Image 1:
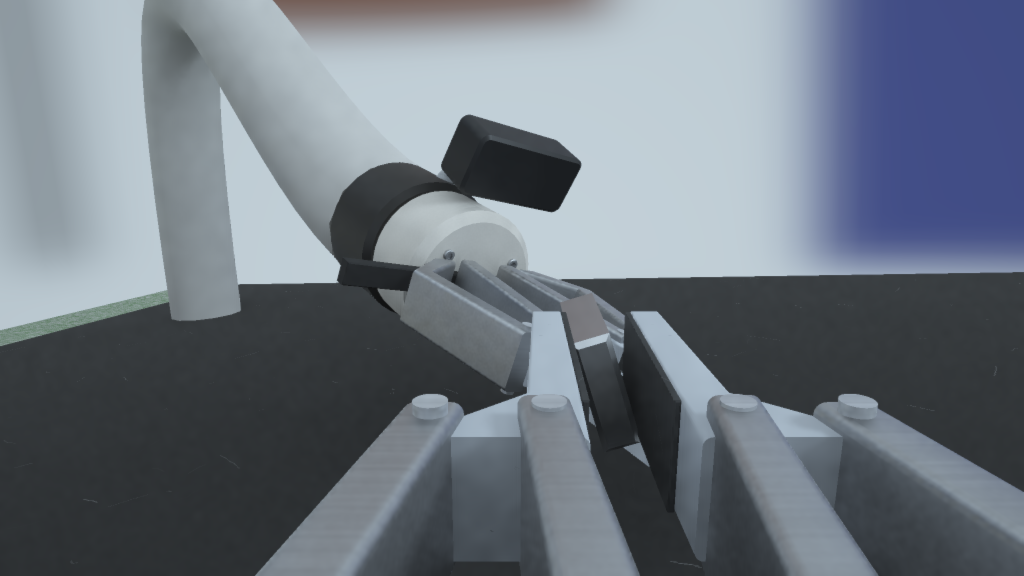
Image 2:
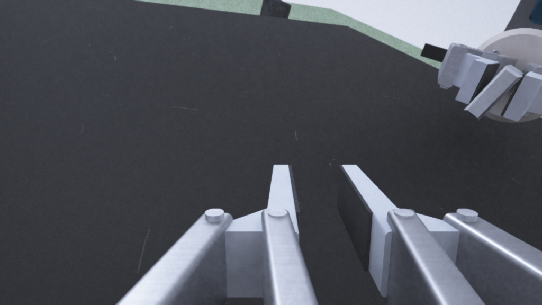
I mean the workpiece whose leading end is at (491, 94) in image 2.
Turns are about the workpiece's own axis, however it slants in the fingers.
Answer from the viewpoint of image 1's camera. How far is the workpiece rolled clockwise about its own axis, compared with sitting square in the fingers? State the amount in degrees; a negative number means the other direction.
-17

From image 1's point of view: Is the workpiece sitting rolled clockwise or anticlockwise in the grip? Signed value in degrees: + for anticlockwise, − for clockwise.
17

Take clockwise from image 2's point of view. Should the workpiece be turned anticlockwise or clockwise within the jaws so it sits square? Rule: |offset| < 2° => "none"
anticlockwise

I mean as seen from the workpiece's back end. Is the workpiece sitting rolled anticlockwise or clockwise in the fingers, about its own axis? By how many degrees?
anticlockwise, 17°

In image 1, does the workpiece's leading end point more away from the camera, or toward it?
away

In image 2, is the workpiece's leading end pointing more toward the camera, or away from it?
toward
